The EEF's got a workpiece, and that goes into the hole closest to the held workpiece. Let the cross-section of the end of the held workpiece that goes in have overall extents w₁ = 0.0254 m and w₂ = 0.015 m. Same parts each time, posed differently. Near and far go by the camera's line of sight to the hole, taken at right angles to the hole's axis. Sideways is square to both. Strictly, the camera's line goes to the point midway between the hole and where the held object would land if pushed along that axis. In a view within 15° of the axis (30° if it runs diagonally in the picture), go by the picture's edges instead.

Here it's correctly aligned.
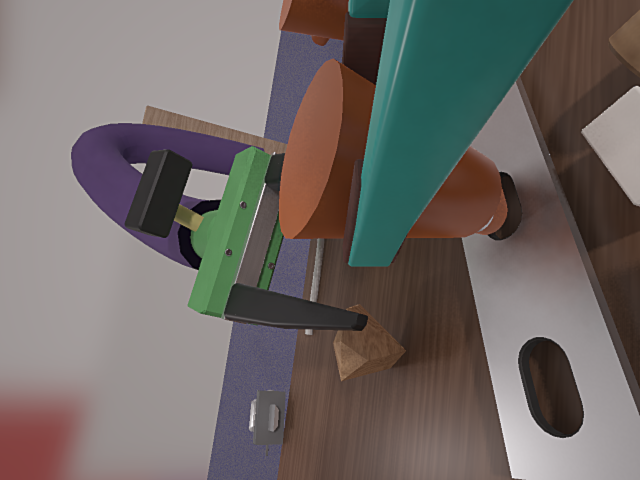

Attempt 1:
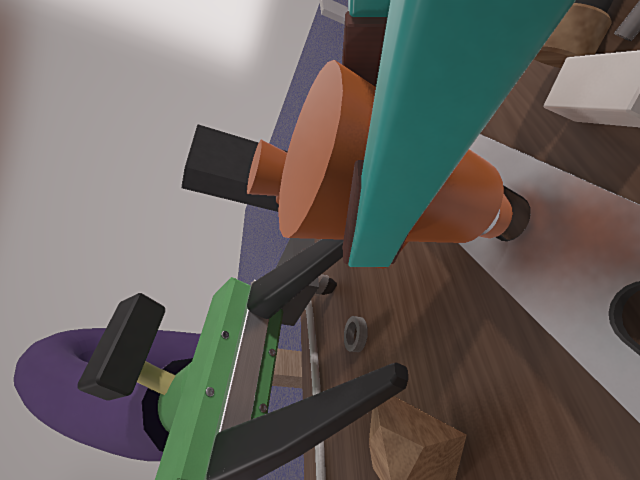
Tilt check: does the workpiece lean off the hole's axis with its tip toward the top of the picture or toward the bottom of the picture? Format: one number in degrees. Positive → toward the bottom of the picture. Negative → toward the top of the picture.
0.0

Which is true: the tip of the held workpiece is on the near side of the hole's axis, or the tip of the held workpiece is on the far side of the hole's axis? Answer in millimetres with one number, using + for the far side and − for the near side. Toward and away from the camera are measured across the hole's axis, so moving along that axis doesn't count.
0.0

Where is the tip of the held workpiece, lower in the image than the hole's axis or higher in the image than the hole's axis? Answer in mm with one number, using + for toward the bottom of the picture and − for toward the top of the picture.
-0.1

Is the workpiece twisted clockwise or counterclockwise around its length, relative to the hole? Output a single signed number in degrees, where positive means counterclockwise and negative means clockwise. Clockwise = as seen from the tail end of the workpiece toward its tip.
-17.4

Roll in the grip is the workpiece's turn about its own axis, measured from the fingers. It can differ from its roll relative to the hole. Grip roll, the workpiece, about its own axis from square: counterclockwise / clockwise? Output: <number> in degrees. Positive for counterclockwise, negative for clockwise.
16.3

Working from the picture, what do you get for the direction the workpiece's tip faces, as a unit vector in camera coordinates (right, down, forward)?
[0.93, 0.21, 0.31]

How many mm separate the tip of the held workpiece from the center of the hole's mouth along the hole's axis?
5.1 mm

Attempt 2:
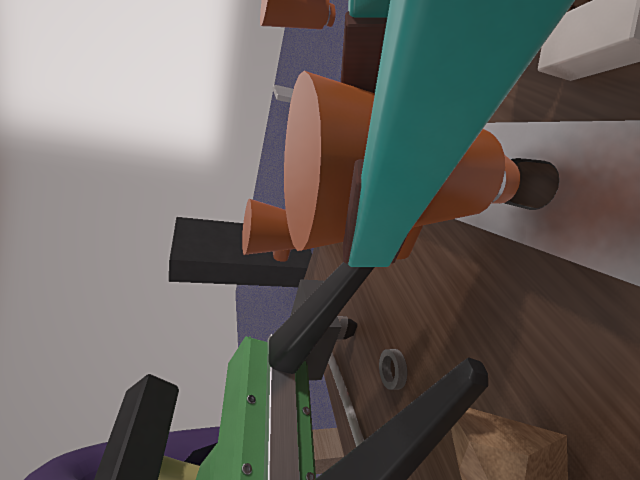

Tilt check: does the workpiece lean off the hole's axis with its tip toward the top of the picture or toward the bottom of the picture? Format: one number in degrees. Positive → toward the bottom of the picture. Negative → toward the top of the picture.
-6.1

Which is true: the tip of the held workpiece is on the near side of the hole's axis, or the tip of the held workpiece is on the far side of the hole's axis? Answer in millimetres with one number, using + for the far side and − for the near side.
4.3

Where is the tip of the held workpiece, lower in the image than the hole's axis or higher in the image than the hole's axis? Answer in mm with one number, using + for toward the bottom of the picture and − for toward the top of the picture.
-1.6

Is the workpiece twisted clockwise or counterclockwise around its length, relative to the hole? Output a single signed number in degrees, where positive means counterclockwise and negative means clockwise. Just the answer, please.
-25.4

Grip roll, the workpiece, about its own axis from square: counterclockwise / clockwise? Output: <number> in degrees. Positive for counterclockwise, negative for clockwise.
21.6

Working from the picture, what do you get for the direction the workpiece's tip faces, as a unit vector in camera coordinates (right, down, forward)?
[0.97, -0.01, 0.25]

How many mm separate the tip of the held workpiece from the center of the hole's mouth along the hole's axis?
8.9 mm

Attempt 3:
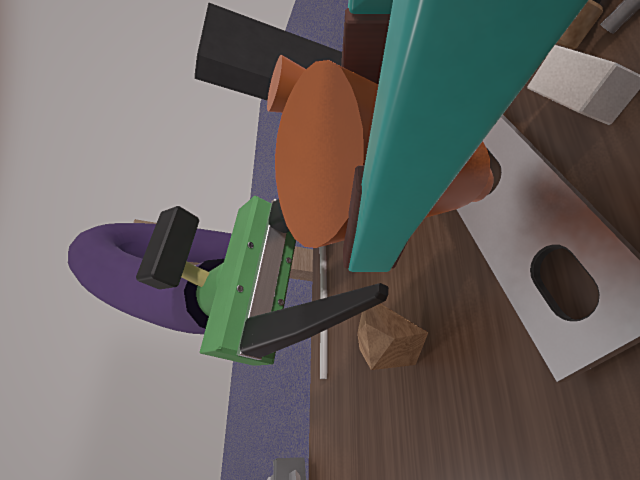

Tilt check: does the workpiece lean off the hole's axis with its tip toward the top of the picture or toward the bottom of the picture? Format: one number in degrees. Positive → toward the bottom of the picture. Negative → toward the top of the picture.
-7.5

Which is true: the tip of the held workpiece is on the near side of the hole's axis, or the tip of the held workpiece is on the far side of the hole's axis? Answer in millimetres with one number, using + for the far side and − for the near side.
-16.2

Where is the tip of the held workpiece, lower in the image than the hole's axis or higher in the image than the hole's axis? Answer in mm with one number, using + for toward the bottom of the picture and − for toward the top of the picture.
1.1

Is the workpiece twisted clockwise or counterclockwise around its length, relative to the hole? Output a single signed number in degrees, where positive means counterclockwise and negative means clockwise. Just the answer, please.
-17.7

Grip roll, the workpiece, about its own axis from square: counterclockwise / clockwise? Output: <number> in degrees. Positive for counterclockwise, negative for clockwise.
0.5

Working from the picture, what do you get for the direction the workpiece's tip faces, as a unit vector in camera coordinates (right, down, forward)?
[0.87, -0.04, 0.49]

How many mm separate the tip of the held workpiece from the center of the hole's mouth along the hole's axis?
17.7 mm

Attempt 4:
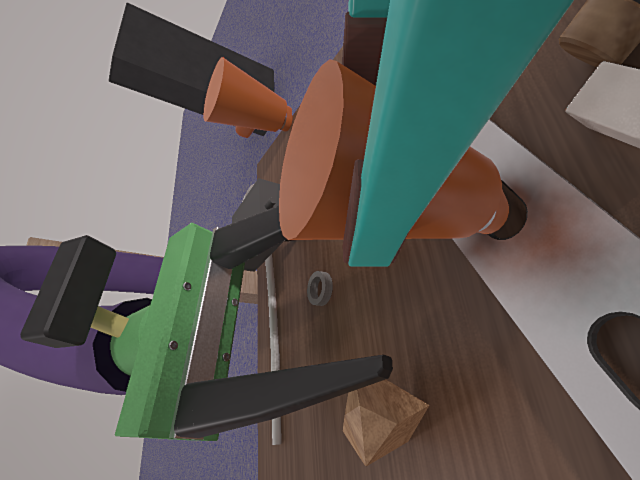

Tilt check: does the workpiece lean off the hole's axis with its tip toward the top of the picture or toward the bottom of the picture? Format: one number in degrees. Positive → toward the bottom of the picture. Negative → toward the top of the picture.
-4.2

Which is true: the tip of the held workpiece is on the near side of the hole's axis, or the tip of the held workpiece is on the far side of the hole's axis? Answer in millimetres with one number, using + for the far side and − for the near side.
1.8

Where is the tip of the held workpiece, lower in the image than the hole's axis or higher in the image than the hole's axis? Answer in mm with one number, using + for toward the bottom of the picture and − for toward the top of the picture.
-0.7

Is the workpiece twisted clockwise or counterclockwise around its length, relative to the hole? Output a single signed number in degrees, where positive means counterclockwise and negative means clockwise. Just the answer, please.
-14.5

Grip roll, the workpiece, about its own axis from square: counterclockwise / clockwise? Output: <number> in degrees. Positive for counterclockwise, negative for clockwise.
7.5

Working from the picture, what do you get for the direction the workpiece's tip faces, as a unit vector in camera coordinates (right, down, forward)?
[0.92, 0.18, 0.34]

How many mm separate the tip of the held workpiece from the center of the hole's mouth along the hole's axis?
2.5 mm

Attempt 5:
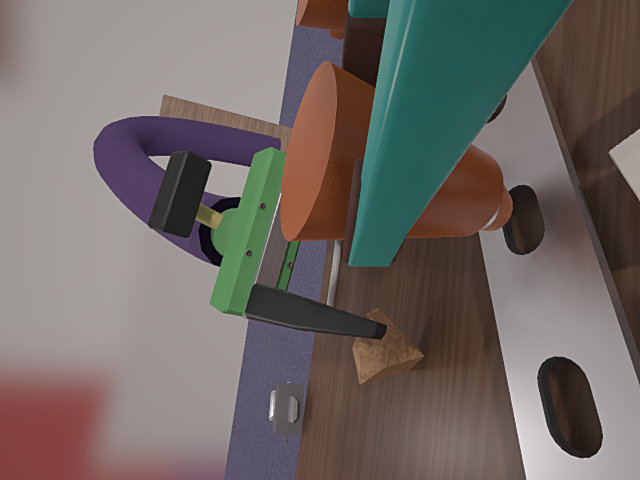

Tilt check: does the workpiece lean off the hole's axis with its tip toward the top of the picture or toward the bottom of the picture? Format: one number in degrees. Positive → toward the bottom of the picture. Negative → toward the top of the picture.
0.0

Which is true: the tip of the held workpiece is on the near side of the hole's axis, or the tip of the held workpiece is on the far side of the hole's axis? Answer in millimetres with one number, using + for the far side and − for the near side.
2.5

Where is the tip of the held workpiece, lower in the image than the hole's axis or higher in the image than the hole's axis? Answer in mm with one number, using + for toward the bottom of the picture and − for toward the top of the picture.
-4.3

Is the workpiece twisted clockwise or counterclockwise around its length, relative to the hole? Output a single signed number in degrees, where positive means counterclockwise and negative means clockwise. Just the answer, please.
13.0

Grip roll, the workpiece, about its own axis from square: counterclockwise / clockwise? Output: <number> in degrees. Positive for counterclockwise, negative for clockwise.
10.4

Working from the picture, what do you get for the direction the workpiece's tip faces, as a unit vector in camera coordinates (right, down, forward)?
[0.94, 0.16, 0.30]

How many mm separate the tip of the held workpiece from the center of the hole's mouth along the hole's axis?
13.0 mm

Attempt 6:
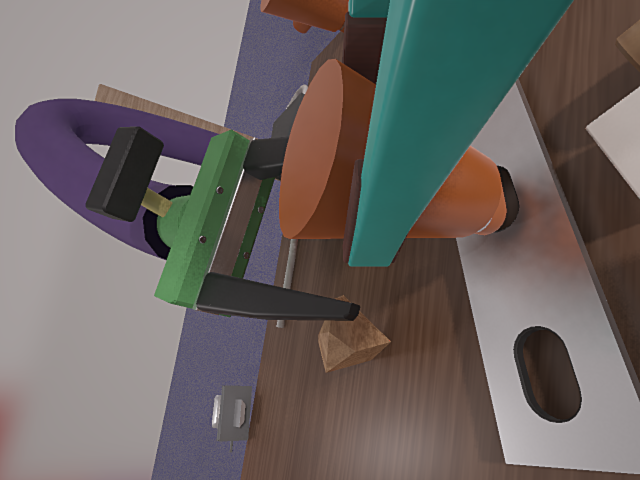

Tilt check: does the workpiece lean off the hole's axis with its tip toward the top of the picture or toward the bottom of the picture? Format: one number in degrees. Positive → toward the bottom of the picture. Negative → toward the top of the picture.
-4.2

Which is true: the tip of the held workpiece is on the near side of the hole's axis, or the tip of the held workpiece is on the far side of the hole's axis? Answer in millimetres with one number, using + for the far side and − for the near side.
-2.7

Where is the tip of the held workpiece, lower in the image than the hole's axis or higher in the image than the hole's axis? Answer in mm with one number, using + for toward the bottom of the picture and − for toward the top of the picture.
2.1

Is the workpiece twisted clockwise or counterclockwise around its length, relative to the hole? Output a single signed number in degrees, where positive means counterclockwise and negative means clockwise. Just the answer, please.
-4.5

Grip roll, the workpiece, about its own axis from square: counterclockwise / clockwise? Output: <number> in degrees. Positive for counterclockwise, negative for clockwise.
-4.5

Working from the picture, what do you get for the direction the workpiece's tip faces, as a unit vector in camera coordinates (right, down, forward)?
[0.92, 0.18, 0.34]

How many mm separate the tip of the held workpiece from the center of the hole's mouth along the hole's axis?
5.4 mm
